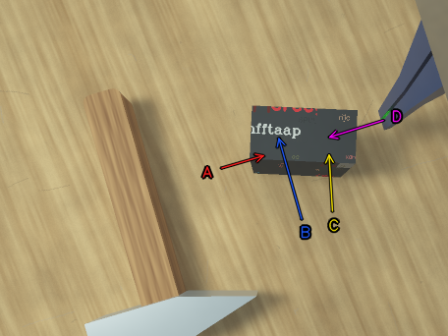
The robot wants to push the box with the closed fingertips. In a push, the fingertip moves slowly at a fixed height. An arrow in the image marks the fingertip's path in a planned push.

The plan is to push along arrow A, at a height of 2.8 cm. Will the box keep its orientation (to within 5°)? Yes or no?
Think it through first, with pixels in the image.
The push goes from [221, 168] to [263, 155].
In the image, it goes mostly right.
The center of mass is at [300, 144].
The push's line passes through the center of mass.
Pushing right, through the center of mass, slides it with almost no turn.
Answer: Yes
